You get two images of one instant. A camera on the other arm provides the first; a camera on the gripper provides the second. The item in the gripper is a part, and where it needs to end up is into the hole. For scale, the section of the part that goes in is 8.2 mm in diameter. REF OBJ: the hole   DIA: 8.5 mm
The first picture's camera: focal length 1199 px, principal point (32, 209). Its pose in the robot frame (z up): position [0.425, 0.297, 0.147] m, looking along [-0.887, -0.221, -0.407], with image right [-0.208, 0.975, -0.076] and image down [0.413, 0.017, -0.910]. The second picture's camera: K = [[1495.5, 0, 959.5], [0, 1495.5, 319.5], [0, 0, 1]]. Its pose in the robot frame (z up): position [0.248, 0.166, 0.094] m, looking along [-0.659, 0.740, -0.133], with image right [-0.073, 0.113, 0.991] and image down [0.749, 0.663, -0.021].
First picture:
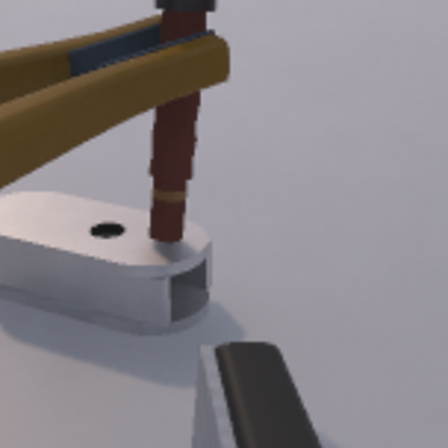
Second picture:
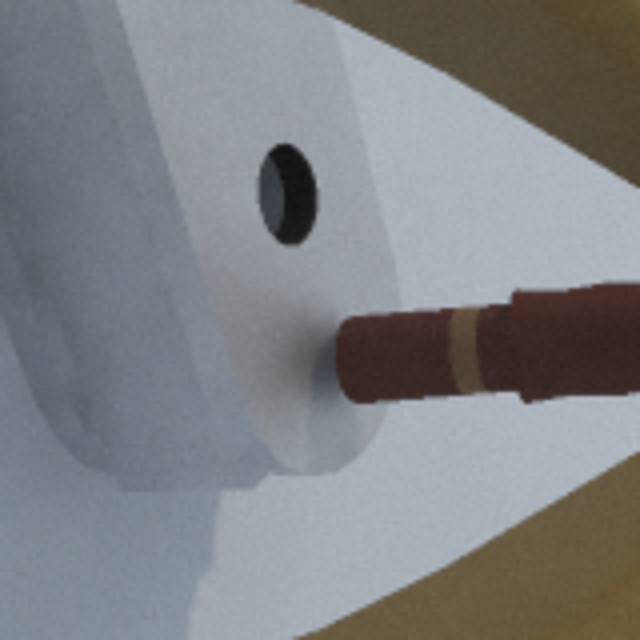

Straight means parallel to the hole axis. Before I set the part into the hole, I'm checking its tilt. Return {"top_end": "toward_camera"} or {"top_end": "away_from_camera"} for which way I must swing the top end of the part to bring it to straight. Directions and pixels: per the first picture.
{"top_end": "toward_camera"}
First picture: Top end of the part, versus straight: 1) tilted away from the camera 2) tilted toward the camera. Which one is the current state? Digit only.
1
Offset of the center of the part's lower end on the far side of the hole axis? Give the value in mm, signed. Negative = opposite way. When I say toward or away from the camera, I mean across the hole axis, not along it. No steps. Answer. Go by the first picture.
-8.4
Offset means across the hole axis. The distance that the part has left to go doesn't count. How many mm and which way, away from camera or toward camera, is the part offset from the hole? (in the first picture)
8.4 mm toward the camera.
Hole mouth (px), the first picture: (107, 230)
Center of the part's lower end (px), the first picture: (165, 237)
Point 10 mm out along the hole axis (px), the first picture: (105, 193)
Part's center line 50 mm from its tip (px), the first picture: (183, 30)
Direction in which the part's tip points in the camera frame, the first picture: [-0.05, 0.96, 0.27]
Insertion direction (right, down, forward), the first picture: [0.08, 0.91, 0.41]
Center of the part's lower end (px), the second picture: (351, 360)
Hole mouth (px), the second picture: (288, 195)
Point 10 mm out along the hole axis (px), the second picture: (396, 191)
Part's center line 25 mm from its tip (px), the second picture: (624, 338)
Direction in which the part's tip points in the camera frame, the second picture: [-1.00, 0.08, -0.05]
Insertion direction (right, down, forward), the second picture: [-0.99, 0.02, 0.13]
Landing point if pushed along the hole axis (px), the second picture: (337, 360)
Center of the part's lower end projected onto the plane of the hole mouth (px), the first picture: (165, 242)
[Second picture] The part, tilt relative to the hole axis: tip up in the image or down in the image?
Down
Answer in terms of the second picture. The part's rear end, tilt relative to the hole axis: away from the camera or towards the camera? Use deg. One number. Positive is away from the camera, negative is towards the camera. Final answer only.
10
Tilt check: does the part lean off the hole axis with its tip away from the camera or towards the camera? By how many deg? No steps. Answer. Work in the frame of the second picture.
Towards, 10 degrees
